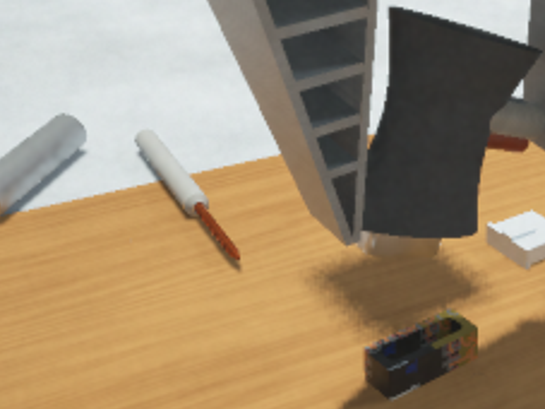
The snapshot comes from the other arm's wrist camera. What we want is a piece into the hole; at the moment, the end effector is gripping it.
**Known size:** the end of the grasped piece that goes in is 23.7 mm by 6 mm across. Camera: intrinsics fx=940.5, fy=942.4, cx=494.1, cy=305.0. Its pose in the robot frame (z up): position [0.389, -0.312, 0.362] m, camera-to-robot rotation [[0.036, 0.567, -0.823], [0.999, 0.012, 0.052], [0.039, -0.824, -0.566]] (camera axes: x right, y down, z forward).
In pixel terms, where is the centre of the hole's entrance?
(421, 338)
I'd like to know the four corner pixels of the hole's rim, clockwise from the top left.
(376, 349), (449, 315), (465, 327), (392, 362)
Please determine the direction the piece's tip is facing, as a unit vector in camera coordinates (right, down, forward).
[-0.34, 0.88, 0.34]
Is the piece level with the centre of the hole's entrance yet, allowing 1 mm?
No
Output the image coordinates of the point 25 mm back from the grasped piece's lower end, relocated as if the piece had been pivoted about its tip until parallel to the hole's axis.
(394, 157)
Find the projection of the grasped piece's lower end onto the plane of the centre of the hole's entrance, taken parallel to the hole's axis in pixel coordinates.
(398, 345)
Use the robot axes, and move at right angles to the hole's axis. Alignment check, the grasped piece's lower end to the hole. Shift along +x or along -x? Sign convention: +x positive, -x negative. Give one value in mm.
-3.4
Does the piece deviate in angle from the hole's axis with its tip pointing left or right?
Left
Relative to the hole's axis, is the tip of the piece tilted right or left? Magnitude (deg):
19 degrees left
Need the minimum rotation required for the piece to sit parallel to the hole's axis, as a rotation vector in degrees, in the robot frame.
[18, 12, 0]
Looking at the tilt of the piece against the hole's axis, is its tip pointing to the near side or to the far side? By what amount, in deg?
12 degrees to the near side
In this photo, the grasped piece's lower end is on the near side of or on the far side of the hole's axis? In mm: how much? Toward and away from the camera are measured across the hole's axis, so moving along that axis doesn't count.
3.2 mm to the near side
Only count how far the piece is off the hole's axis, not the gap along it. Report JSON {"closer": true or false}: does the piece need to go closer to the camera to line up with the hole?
{"closer": false}
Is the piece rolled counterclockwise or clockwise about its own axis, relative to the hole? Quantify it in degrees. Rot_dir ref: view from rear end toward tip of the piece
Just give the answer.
0 degrees
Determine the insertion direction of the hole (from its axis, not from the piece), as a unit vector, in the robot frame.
[0.00, 0.00, -1.00]
